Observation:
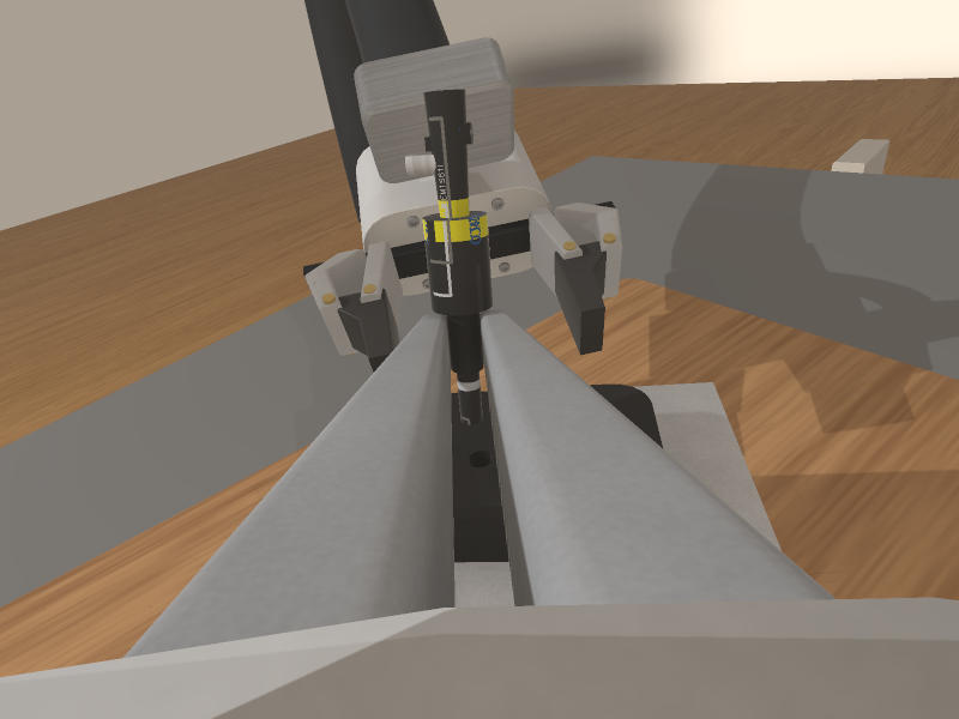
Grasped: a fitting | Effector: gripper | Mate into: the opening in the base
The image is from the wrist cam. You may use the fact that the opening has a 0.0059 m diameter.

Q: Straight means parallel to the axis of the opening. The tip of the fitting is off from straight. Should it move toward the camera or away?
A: away
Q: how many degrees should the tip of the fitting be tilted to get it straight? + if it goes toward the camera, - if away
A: -10°
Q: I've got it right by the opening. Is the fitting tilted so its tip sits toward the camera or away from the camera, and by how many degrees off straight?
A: Tip toward the camera, 10°
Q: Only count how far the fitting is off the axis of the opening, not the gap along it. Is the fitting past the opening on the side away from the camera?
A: Yes
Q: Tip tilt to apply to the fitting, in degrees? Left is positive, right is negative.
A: -5°
